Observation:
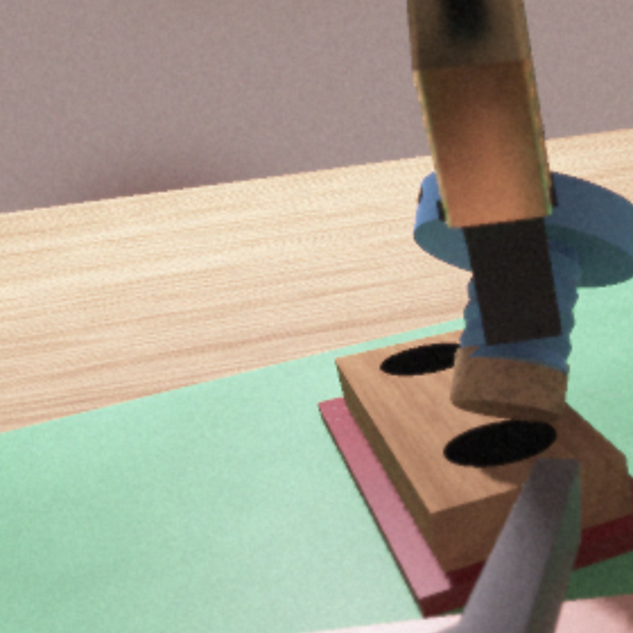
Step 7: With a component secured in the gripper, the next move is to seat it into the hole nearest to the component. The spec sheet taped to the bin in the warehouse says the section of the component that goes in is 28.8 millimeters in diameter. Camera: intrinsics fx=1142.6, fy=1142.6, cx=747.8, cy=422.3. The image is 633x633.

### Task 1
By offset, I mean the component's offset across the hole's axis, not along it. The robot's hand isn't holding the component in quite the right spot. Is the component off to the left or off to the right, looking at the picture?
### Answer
It's off to the right.
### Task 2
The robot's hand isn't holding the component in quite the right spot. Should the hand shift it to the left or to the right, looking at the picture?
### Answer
It should shift it to the left.
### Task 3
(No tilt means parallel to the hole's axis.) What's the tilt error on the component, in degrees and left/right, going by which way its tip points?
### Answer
18° left
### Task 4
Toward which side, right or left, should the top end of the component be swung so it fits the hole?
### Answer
left
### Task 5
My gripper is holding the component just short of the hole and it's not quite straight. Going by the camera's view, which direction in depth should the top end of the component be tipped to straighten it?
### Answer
Toward the camera
